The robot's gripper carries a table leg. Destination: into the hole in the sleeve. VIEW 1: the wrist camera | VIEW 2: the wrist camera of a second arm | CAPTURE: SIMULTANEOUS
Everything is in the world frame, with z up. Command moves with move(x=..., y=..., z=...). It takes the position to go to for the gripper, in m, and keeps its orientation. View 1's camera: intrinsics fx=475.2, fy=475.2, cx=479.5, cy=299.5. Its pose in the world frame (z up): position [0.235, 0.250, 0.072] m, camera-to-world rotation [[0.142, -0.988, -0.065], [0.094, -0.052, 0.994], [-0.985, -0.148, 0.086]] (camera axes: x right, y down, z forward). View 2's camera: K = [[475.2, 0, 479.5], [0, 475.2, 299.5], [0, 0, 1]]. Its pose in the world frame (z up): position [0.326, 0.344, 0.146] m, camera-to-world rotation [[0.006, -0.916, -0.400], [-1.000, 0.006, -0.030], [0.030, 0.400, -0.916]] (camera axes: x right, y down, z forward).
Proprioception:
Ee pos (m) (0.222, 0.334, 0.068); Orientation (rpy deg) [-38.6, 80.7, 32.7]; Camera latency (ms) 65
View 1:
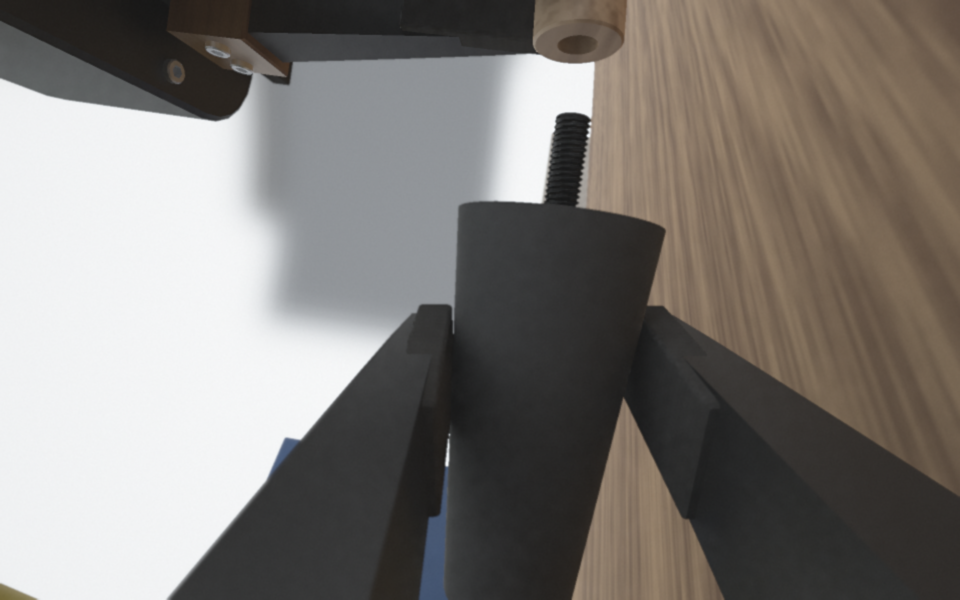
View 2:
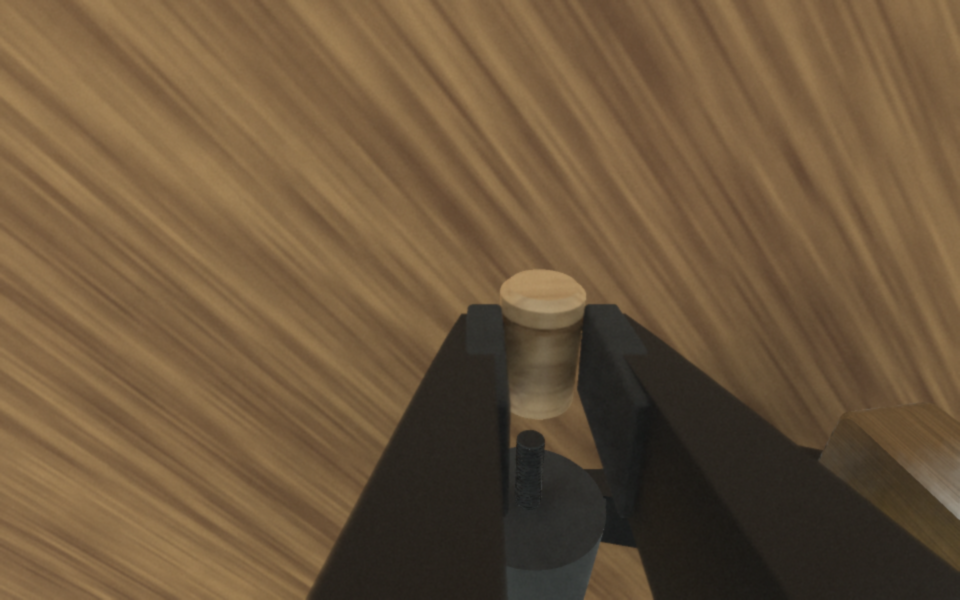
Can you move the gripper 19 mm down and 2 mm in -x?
move(x=0.220, y=0.334, z=0.049)
